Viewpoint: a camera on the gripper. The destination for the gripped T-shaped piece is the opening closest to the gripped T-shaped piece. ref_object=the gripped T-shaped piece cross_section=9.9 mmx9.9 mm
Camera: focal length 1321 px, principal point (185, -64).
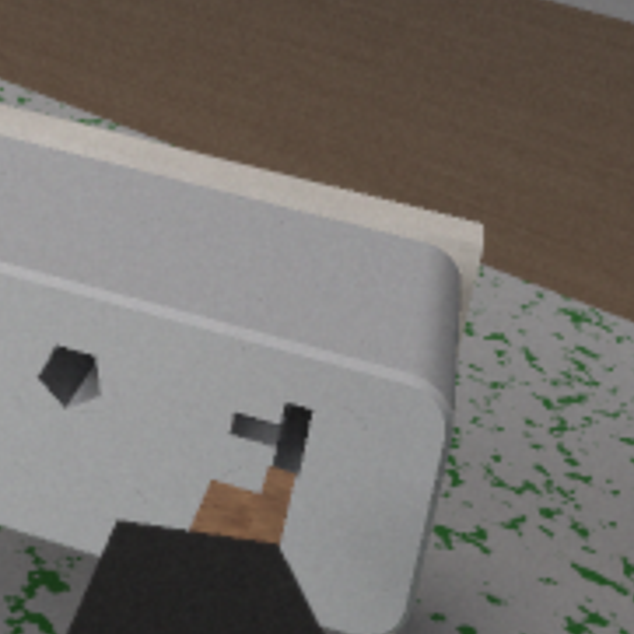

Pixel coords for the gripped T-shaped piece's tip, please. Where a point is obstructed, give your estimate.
(248, 501)
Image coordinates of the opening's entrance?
(268, 433)
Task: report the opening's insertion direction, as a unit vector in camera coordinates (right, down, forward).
[0.22, -0.14, 0.97]
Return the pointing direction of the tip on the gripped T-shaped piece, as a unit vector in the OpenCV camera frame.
[0.15, 0.11, 0.98]
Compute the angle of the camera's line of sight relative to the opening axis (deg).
30°
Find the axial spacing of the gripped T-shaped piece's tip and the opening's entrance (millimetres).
16.6 mm
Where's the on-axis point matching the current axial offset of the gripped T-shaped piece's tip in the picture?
(246, 501)
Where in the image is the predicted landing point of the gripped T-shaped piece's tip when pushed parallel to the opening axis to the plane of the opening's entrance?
(269, 434)
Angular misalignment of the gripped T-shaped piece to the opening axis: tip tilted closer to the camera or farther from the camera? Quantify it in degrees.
Farther, 15°
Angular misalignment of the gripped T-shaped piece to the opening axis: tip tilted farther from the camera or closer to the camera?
Farther
